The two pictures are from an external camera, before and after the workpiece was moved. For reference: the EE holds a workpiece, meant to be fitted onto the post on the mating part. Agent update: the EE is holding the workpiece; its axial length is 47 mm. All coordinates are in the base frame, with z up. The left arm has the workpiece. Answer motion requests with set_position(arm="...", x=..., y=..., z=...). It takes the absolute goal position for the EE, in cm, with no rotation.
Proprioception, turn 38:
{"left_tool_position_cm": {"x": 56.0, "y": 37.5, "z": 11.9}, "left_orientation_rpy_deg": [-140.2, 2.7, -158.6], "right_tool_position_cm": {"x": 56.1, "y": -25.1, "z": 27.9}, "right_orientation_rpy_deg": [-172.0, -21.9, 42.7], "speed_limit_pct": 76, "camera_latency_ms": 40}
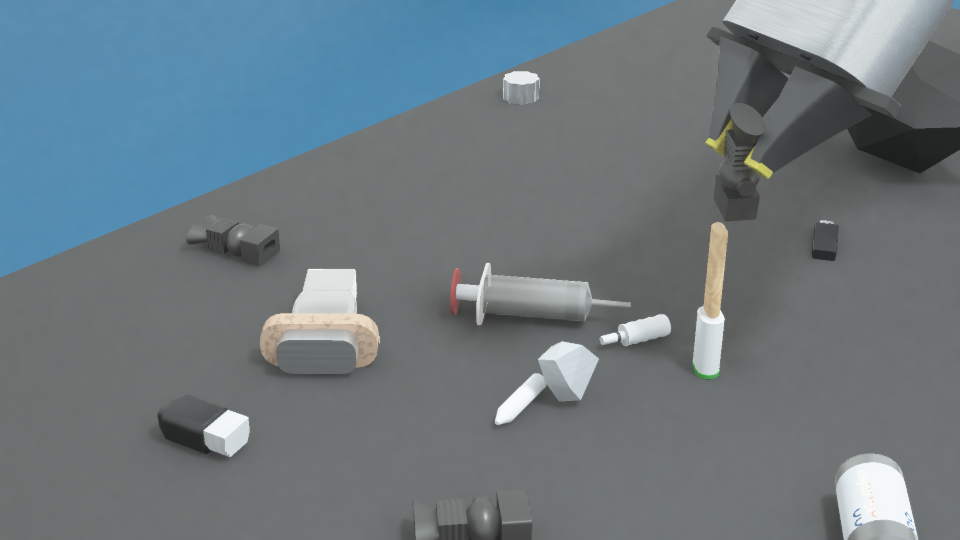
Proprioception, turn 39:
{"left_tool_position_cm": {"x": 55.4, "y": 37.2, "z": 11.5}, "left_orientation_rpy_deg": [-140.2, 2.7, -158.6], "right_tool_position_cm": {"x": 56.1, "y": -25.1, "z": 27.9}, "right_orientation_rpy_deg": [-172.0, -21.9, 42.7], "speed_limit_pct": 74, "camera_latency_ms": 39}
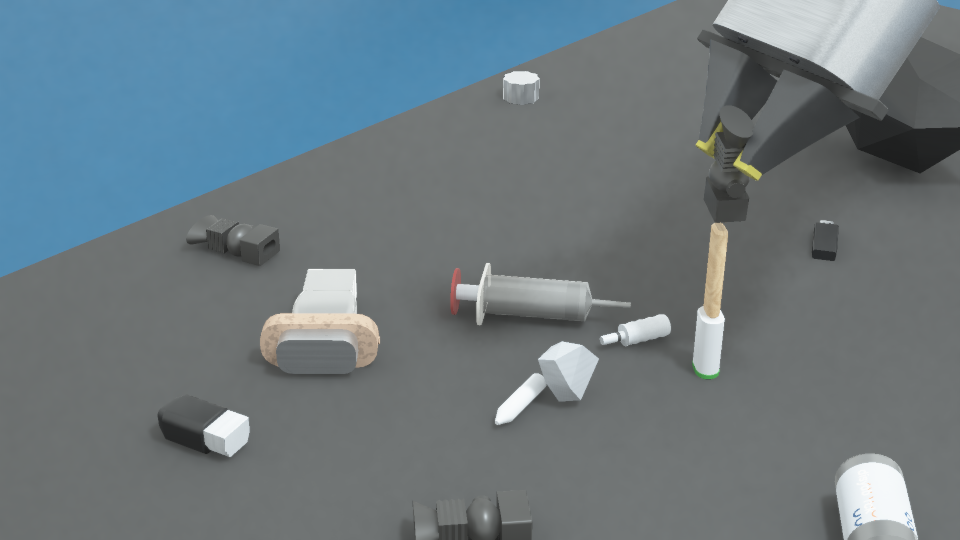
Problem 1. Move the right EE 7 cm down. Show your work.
Now at {"x": 56.1, "y": -25.1, "z": 27.9}
Move by {"x": 0.0, "y": 0.0, "z": -7.0}
x: 56.1 + 0.0 = 56.1
y: -25.1 + 0.0 = -25.1
z: 27.9 - 7.0 = 20.9
So: set_position(arm="right", x=56.1, y=-25.1, z=20.9)
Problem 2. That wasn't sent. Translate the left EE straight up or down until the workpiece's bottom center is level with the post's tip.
set_position(arm="left", x=55.4, y=37.2, z=10.7)
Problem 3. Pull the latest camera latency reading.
39 ms
